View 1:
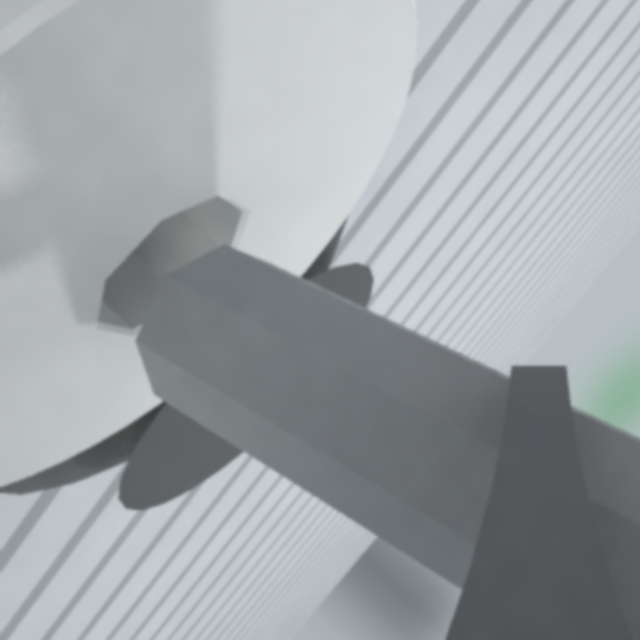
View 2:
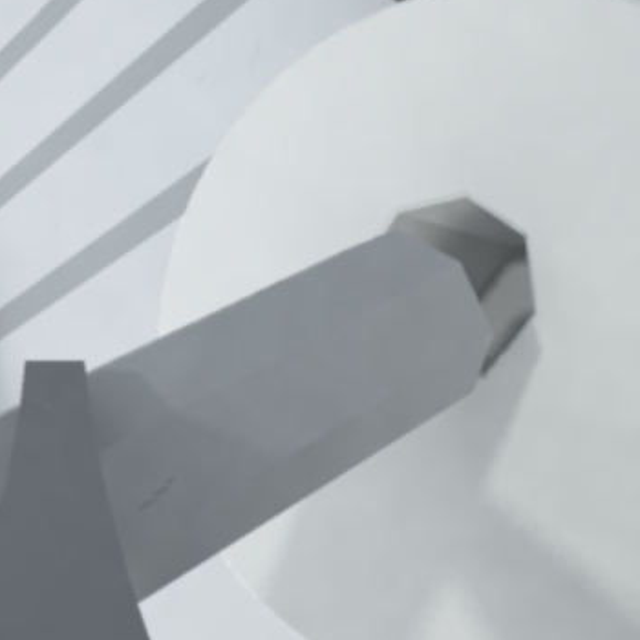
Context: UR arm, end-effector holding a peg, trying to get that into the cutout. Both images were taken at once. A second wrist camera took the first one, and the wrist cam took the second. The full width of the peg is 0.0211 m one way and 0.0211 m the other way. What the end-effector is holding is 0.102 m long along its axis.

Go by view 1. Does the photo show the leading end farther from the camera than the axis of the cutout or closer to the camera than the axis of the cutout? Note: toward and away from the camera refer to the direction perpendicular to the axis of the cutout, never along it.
closer
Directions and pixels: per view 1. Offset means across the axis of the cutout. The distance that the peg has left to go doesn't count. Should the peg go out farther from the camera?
Yes
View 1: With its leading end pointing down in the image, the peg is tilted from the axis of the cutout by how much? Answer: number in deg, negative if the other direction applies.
10
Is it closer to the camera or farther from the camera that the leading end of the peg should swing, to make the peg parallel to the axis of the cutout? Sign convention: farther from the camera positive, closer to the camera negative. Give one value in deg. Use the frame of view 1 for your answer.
-26
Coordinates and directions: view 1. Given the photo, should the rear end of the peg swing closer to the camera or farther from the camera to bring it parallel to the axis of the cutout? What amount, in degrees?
farther, 26°
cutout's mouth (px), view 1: (176, 267)
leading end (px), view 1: (214, 326)
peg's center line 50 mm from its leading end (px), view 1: (519, 493)
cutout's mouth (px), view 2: (437, 289)
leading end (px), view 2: (407, 317)
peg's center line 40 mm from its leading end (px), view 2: (154, 456)
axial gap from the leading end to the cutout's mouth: 12 mm
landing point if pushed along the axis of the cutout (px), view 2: (452, 324)
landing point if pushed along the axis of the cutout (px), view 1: (152, 268)
